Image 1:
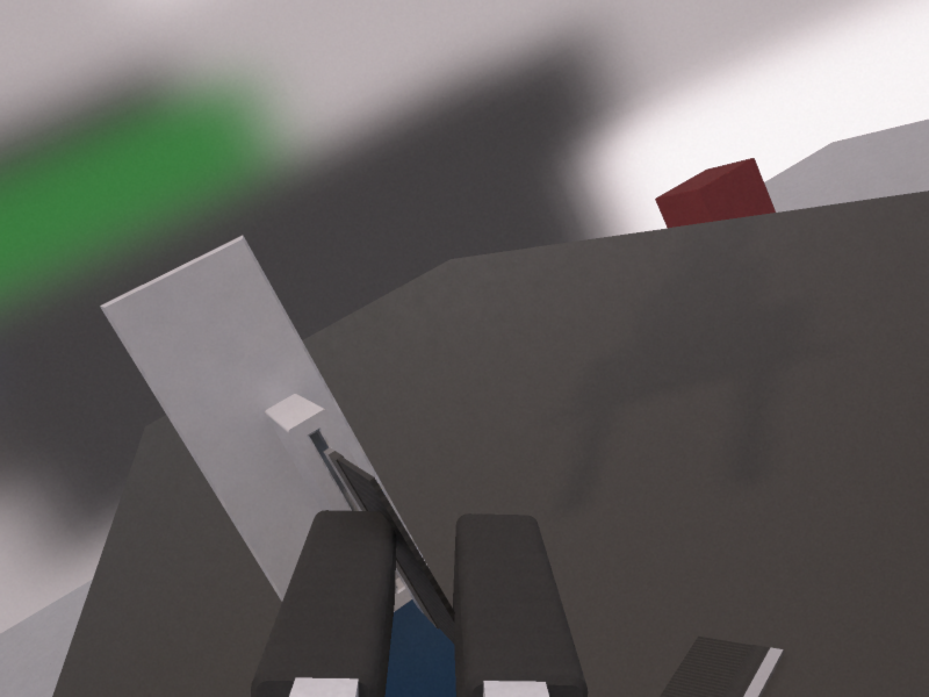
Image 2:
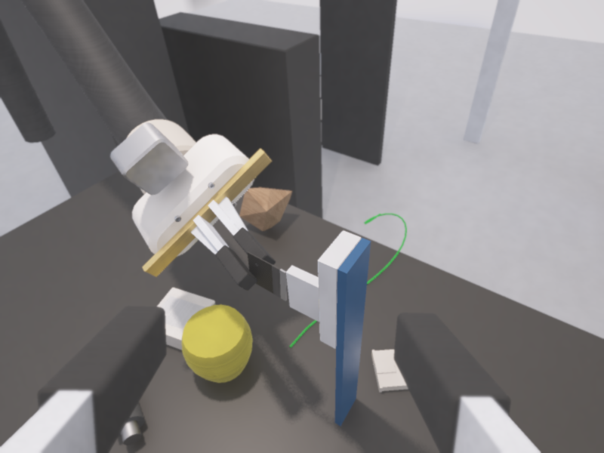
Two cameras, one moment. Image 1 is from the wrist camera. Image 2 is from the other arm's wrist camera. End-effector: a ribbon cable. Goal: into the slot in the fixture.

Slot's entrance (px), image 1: (360, 512)
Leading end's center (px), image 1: (374, 528)
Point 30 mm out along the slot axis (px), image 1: (425, 574)
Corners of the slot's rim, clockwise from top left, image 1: (309, 436), (319, 430), (407, 584), (398, 591)
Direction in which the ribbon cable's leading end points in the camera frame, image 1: [-0.33, 0.01, 0.94]
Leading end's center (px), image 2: (286, 287)
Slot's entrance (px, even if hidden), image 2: (291, 286)
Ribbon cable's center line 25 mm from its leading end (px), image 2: (254, 269)
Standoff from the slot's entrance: 4 mm
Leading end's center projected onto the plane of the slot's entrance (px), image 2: (290, 289)
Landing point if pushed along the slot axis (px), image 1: (368, 522)
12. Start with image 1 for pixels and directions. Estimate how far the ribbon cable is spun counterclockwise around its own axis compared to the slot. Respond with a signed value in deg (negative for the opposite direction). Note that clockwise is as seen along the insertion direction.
1.0
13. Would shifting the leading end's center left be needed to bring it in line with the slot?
Yes
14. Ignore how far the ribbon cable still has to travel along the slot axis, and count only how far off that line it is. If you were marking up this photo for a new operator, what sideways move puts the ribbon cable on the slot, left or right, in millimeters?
Left, 1 mm
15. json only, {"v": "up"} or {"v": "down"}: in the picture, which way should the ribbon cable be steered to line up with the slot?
{"v": "up"}
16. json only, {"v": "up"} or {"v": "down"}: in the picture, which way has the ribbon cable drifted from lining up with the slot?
{"v": "down"}
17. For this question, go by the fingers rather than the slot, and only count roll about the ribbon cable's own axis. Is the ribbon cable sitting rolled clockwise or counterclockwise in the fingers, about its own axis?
Counterclockwise
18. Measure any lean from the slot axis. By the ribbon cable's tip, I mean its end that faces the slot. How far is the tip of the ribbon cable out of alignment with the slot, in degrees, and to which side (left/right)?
2.3 degrees, right
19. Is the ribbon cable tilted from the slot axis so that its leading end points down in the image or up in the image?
Down
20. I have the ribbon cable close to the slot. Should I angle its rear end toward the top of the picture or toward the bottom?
Bottom
